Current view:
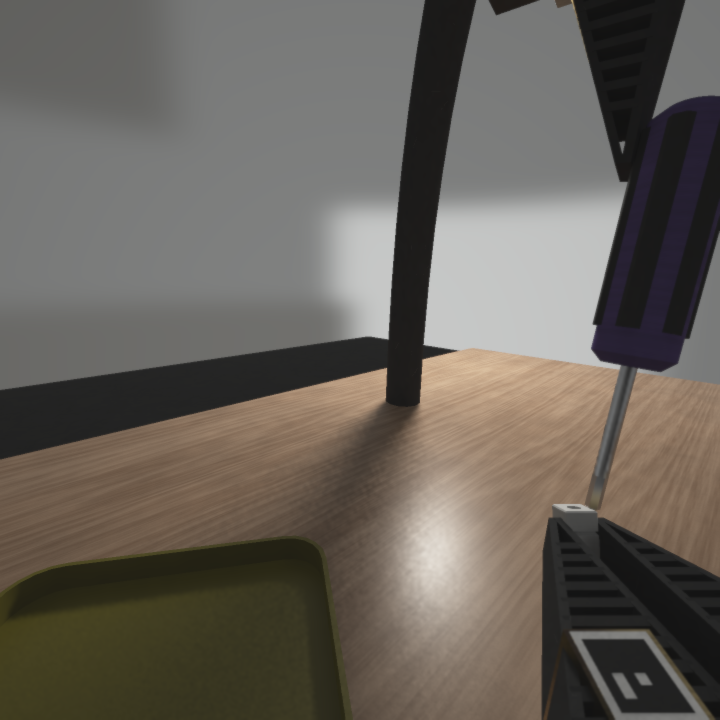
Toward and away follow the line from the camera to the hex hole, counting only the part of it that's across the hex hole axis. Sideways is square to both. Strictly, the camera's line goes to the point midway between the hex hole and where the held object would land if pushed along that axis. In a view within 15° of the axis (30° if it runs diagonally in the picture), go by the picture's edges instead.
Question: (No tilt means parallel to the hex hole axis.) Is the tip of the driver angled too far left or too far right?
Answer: Too far left
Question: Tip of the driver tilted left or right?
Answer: Left
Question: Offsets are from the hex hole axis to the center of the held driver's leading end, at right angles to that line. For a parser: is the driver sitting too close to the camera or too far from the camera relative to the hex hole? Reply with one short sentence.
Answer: It is too close to the camera.
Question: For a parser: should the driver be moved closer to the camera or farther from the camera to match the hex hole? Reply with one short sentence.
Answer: It should be moved farther from the camera.
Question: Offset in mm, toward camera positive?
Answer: 9.6 mm
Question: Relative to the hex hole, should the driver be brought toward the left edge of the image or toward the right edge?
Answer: It should be brought toward the left edge.
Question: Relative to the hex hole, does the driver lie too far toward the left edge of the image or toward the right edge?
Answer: It lies too far toward the right edge.
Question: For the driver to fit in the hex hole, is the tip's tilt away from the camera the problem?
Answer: Yes
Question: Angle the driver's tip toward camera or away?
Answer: toward
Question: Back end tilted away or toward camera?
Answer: toward
